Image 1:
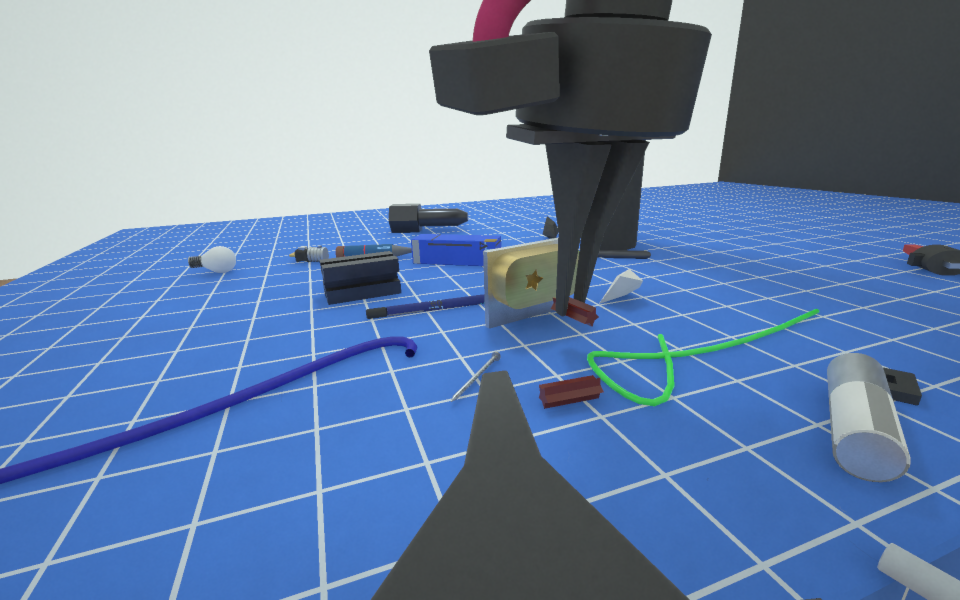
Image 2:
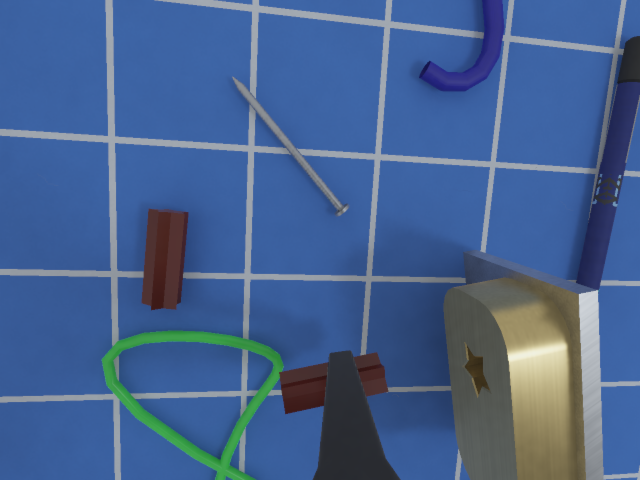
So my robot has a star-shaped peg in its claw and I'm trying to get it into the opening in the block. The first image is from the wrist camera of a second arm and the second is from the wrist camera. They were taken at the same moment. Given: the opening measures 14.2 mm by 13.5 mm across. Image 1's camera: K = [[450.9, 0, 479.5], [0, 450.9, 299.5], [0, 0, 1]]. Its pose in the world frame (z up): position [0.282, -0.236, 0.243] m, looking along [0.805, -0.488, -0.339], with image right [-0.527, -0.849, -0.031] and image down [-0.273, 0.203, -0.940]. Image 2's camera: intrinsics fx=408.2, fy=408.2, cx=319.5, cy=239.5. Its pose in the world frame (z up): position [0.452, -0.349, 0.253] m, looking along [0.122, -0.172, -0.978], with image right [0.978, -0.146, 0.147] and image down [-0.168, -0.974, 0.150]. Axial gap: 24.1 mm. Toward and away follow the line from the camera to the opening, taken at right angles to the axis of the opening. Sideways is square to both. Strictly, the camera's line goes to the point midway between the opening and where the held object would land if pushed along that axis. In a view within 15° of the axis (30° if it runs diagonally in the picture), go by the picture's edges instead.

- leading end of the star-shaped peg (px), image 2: [381, 373]
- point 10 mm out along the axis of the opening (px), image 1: [543, 284]

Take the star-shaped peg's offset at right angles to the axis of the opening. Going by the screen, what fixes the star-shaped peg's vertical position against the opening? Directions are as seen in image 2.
Bring it lower
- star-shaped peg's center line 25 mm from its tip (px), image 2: [295, 391]
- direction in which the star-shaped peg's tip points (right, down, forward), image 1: [-0.53, -0.28, 0.80]
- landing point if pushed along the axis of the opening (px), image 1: [532, 292]
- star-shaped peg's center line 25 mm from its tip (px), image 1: [587, 315]
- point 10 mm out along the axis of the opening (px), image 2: [440, 378]
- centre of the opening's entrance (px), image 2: [475, 371]
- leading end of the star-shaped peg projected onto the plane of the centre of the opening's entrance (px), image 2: [460, 356]

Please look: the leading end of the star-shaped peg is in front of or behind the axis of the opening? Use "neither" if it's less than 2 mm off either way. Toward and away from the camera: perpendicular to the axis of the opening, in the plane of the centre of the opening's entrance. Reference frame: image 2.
behind

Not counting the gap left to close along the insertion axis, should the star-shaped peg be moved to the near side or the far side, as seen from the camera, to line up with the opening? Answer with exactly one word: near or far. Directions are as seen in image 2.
near
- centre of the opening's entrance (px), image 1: [533, 280]
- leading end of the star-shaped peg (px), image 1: [557, 302]

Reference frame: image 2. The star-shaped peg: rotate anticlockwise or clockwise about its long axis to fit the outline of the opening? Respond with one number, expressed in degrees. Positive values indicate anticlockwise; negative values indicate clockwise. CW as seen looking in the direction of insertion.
10.3
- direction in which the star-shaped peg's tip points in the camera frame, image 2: [0.98, -0.17, 0.12]
